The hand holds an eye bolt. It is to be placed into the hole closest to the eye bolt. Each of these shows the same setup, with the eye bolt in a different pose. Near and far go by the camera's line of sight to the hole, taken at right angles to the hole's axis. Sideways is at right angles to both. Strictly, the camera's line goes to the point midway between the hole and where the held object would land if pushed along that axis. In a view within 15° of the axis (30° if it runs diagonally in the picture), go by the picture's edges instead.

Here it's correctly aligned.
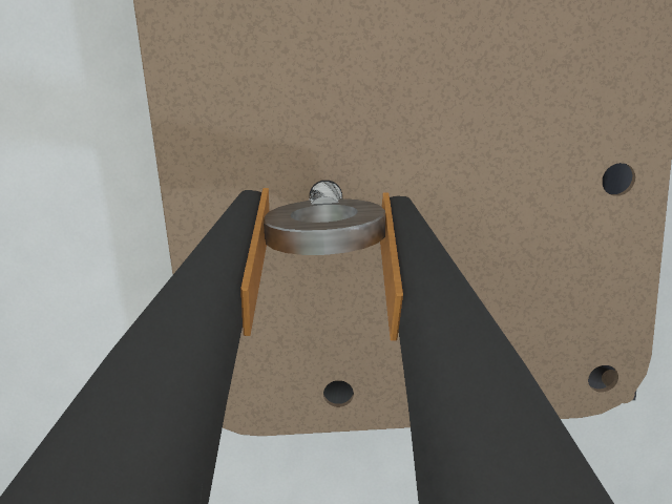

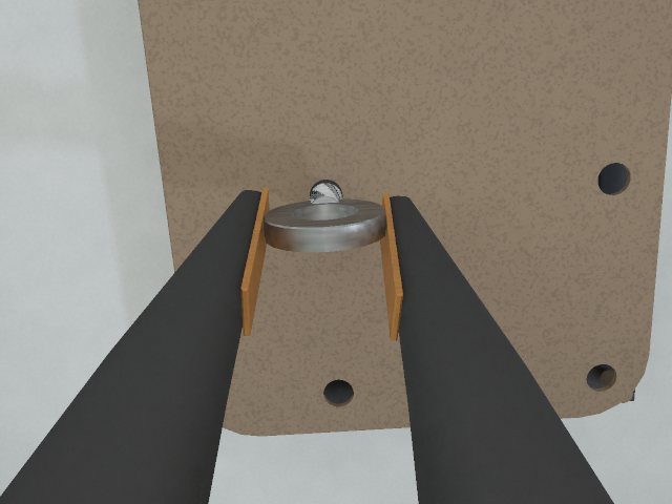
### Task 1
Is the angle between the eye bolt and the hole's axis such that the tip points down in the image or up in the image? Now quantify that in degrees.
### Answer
0.0°
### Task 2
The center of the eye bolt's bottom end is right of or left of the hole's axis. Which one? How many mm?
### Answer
0 mm
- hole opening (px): [326, 195]
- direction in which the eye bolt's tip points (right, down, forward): [-0.02, -0.26, 0.96]
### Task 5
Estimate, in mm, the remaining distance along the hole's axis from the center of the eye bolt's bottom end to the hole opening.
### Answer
Can't tell exactly from nearly end-on: roughly 0 to 15 mm. A look from the side would help.

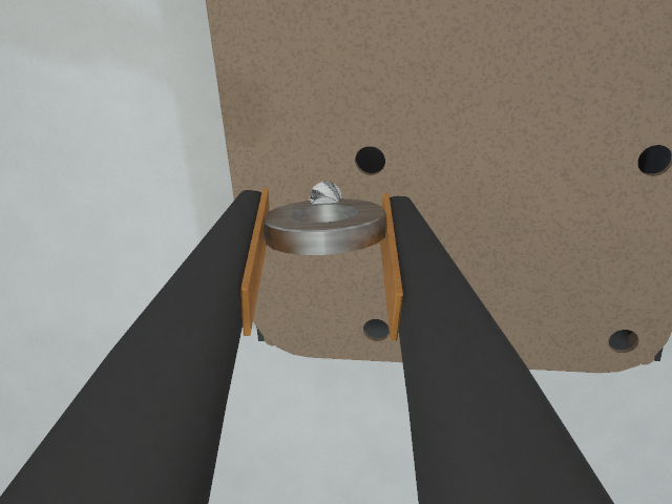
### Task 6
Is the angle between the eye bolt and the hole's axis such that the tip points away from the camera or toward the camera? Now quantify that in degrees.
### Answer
away, 12.5°
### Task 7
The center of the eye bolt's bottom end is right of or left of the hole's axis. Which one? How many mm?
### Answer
left, 7 mm
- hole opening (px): [370, 160]
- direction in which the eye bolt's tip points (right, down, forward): [-0.02, -0.29, 0.96]
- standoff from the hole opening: 20 mm

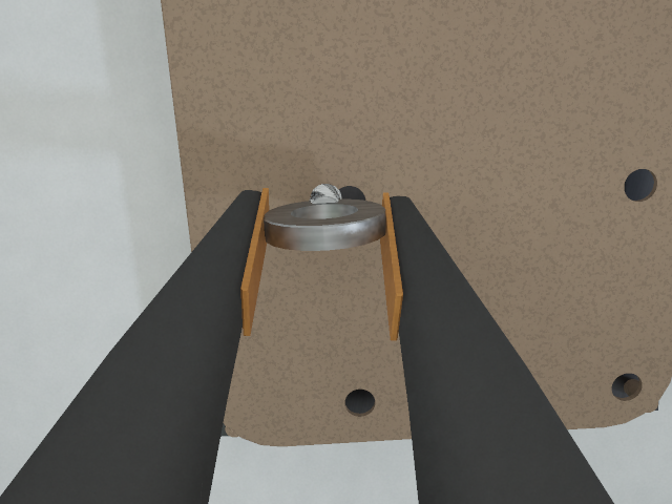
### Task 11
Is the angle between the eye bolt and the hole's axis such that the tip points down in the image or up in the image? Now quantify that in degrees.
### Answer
0.0°
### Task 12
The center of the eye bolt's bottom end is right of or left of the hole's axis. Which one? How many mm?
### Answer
left, 6 mm
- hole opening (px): [349, 202]
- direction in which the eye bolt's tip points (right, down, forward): [-0.02, -0.25, 0.97]
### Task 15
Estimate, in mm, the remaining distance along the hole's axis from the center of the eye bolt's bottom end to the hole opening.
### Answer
Can't tell exactly from nearly end-on: roughly 0 to 12 mm. A look from the side would help.

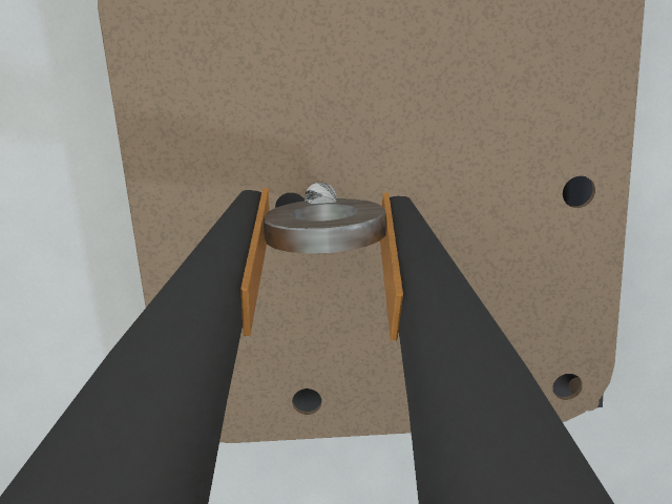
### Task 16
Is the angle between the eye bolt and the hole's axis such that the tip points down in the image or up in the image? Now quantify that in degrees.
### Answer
down, 0.9°
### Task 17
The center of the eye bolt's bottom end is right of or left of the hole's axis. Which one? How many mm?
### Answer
right, 7 mm
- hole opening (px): [291, 208]
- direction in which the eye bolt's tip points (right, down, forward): [-0.07, -0.27, 0.96]
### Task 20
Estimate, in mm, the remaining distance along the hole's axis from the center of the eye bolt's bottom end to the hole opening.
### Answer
Can't tell exactly from nearly end-on: roughly 0 to 15 mm. A look from the side would help.

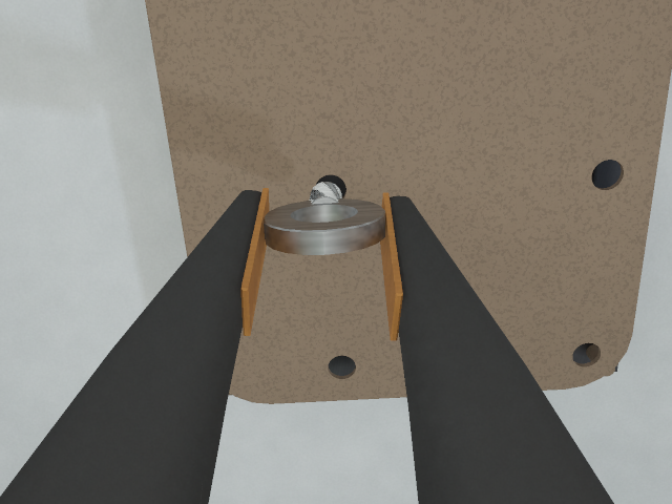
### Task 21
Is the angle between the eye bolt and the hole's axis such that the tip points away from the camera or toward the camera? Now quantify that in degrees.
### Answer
away, 5.6°
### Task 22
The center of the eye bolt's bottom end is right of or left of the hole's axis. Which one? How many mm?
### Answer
left, 1 mm
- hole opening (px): [330, 190]
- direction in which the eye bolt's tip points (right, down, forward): [-0.02, -0.29, 0.96]
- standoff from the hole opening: 10 mm

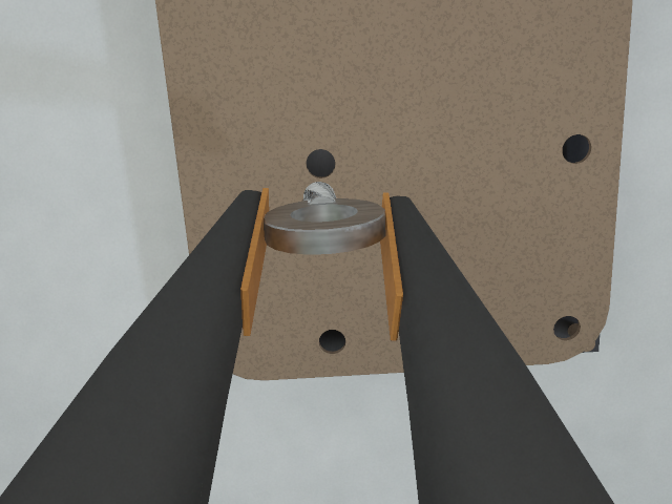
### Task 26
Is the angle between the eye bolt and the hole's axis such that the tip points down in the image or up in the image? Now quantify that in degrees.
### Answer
0.0°
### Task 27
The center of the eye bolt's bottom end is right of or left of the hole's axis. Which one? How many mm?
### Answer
0 mm
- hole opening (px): [320, 163]
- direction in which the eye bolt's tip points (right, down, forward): [-0.08, -0.28, 0.96]
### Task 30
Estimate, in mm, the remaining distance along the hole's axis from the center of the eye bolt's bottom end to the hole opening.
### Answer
Can't tell exactly from nearly end-on: roughly 19 to 38 mm. A look from the side would help.

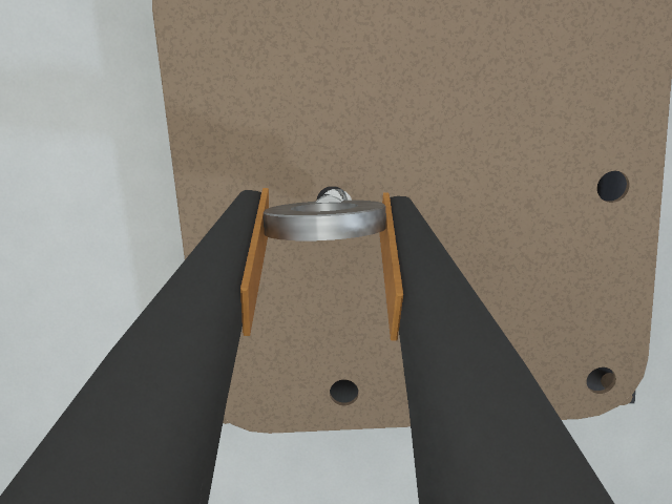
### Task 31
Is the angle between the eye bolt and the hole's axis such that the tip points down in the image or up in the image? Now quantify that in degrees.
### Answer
down, 5.8°
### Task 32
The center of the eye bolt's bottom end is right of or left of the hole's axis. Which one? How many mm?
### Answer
right, 1 mm
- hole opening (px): [332, 201]
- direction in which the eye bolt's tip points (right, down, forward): [0.09, -0.16, 0.98]
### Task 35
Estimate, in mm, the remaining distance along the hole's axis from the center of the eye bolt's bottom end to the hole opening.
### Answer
Can't tell exactly from nearly end-on: roughly 4 to 20 mm. A look from the side would help.
